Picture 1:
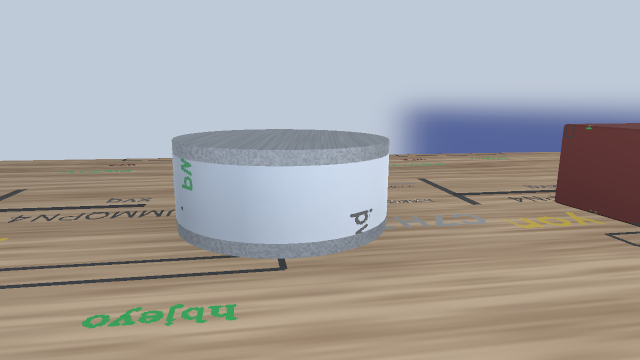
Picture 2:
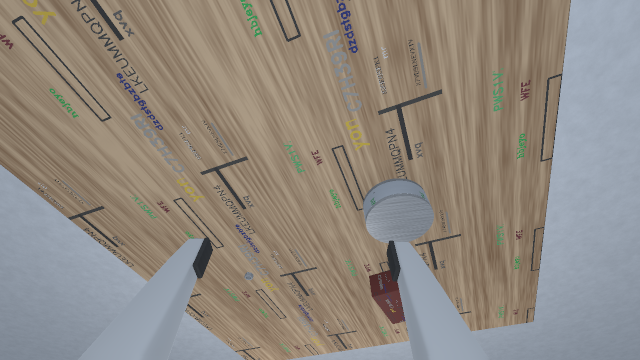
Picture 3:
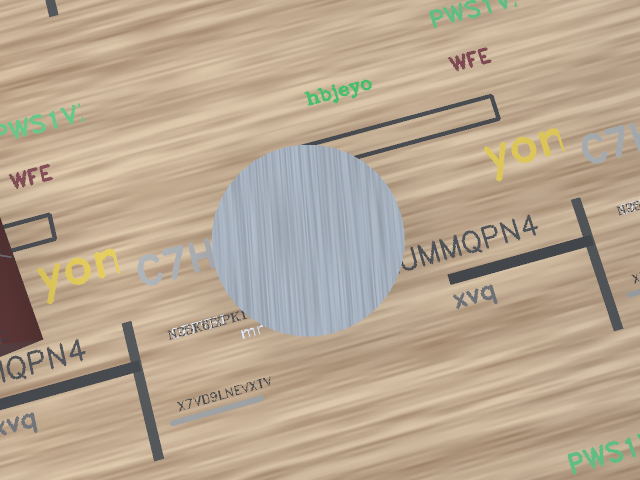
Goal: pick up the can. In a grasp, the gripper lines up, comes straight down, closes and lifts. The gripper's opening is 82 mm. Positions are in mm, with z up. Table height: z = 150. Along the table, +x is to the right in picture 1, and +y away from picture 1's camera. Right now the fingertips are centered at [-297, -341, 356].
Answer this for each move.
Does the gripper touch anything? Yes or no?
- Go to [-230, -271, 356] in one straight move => No
